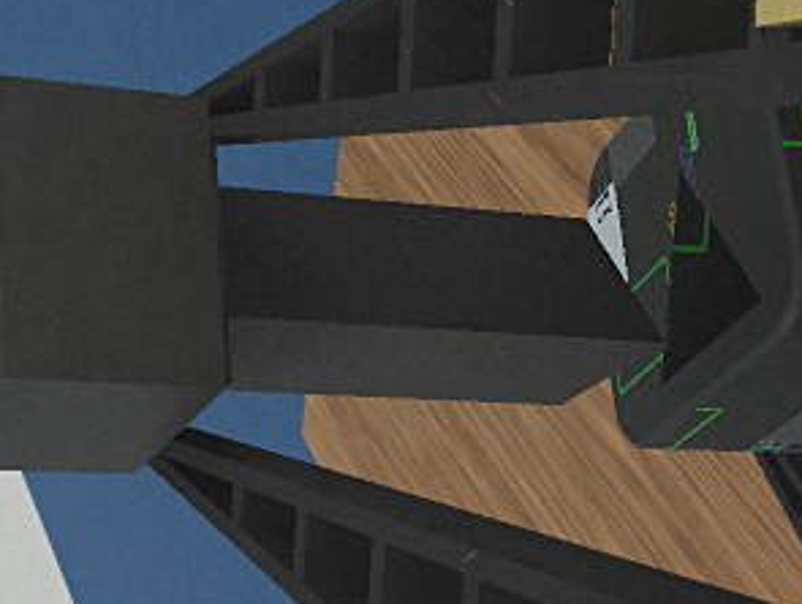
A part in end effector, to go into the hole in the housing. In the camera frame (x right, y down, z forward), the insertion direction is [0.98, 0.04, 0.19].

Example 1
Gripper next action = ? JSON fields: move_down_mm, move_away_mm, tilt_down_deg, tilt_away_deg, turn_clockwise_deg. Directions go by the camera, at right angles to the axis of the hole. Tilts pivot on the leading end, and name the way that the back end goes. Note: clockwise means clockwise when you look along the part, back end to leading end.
{"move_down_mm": -5.0, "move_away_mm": -5.4, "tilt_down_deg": 1, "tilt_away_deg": 9, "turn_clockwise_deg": -2}
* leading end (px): (602, 322)
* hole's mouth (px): (698, 285)
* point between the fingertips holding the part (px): (173, 286)
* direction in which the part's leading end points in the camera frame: [0.93, 0.06, 0.35]
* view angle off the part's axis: 58 degrees
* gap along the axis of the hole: 9.7 mm
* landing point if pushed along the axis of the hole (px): (676, 325)
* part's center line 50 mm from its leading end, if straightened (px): (198, 306)
